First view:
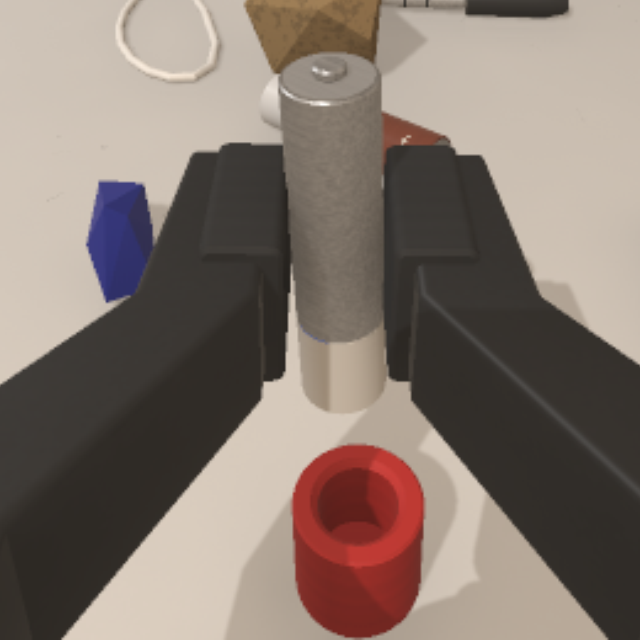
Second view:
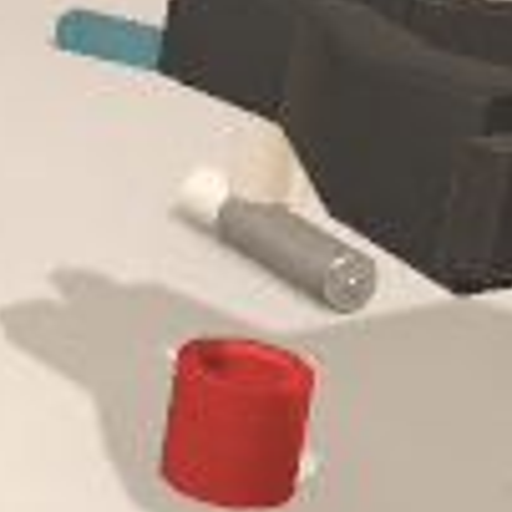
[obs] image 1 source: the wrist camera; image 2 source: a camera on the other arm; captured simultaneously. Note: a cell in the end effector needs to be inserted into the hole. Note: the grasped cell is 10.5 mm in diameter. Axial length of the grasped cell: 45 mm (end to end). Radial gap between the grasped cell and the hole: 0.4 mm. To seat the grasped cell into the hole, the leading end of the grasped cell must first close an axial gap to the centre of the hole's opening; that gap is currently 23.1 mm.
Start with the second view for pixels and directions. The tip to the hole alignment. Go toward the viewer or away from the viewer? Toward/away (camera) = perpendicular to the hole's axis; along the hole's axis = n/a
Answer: Away

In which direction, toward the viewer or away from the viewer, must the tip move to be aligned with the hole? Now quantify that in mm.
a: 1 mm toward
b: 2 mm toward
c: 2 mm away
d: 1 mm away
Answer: c

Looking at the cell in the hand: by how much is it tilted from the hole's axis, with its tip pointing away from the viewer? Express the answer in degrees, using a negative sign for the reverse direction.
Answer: 1

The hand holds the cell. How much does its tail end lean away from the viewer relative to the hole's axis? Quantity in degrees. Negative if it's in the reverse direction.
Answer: -1

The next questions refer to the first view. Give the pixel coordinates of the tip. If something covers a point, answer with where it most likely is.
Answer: (343, 381)

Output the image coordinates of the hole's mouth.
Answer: (358, 499)

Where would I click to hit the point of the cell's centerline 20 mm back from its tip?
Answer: (338, 257)

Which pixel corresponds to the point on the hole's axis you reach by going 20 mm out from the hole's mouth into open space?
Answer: (358, 397)

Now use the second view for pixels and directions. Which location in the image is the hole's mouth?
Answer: (246, 361)

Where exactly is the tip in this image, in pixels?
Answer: (265, 195)

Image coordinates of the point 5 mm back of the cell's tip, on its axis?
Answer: (271, 158)

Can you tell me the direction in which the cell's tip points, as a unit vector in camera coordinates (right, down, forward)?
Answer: [-0.13, 0.97, 0.20]

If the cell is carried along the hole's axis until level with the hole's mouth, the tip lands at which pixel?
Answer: (237, 364)

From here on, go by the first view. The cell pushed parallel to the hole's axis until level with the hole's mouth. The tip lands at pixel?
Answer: (344, 500)

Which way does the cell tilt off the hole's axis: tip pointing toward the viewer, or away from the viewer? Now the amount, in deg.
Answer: 0°
